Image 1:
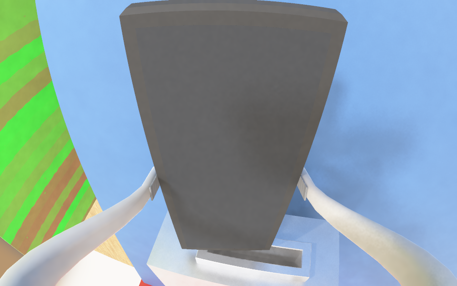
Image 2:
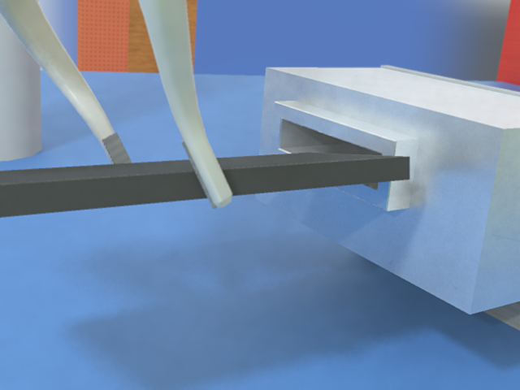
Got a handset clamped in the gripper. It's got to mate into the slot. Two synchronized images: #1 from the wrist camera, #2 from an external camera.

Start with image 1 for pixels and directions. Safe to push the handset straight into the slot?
No. Turn the handset 12 deg clockwise, as seen from its tail end. Move the handset 19.1 mm to the right. Then guide it straight in.

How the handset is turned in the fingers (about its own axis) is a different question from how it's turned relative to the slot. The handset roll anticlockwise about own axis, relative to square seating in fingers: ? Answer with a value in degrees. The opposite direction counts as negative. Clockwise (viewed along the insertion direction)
0
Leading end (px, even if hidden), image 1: (225, 245)
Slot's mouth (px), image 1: (255, 252)
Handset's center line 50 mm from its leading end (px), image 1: (227, 206)
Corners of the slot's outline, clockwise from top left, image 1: (211, 234), (302, 250), (300, 267), (207, 251)
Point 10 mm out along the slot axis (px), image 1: (257, 246)
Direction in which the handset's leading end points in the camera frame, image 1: [-0.02, 0.70, 0.71]
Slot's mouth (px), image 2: (324, 151)
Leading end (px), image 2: (357, 164)
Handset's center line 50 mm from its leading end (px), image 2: (232, 173)
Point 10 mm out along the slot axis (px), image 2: (303, 152)
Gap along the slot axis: 0.6 mm
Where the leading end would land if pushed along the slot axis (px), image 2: (358, 164)
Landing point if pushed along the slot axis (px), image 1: (225, 246)

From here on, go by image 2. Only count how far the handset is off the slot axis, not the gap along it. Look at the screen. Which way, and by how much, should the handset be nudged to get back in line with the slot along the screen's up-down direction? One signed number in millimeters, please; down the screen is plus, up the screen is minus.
-5.8 mm

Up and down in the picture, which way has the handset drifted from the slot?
Down
